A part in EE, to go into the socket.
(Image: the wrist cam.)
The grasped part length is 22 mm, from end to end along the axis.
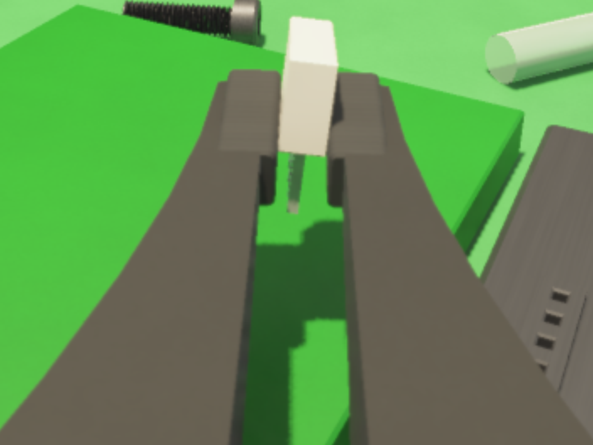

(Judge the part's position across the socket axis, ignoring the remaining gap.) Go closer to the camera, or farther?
Closer.

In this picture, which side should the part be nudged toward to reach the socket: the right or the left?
It should be nudged toward the right.

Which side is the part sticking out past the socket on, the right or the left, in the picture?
left

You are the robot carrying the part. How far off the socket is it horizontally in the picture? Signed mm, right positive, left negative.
-36.7 mm

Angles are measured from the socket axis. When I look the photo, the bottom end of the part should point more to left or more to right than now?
right

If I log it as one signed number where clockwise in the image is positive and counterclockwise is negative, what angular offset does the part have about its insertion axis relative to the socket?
-24°

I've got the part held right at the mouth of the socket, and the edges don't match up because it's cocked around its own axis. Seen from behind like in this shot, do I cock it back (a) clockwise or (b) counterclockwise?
a

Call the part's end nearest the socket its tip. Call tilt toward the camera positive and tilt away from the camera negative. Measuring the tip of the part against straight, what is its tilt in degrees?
+11°
